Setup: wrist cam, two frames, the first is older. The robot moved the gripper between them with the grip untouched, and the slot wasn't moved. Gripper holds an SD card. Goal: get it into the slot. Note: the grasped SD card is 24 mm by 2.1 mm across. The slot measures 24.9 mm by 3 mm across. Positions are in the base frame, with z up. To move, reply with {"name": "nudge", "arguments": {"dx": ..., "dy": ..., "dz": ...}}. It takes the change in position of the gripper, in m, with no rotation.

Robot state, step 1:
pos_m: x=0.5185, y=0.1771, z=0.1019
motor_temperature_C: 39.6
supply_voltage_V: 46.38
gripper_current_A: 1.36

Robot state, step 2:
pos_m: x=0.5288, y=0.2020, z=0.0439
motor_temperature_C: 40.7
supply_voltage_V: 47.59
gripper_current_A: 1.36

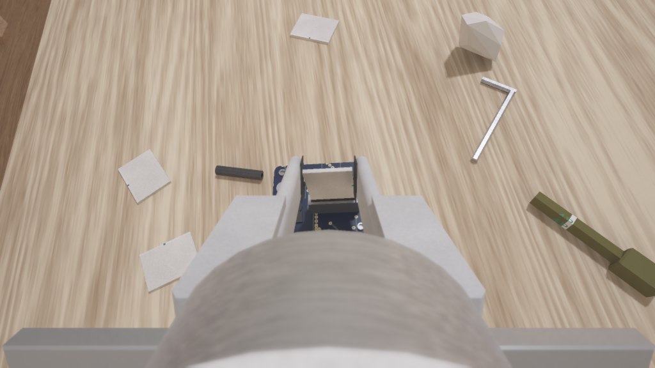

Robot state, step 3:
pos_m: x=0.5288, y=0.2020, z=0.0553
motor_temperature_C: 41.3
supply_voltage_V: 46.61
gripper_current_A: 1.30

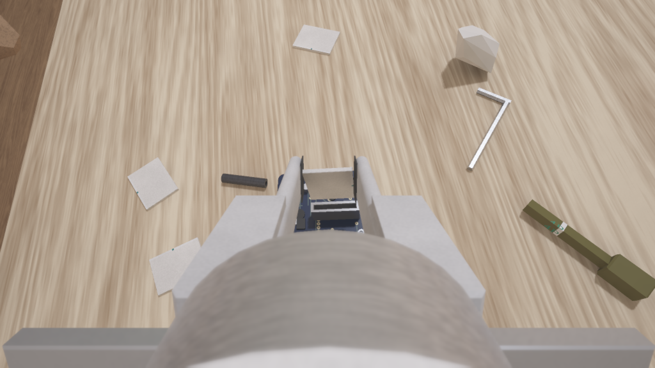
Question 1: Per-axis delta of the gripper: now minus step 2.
x=0.0000, y=0.0000, z=0.0114
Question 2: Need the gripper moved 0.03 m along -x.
{"name": "nudge", "arguments": {"dx": -0.0300, "dy": 0.0000, "dz": 0.0000}}
